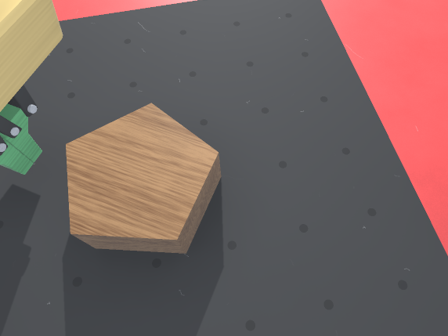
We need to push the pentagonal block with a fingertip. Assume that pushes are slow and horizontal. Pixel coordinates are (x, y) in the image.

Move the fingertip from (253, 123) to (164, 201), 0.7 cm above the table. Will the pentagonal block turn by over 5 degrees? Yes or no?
Yes
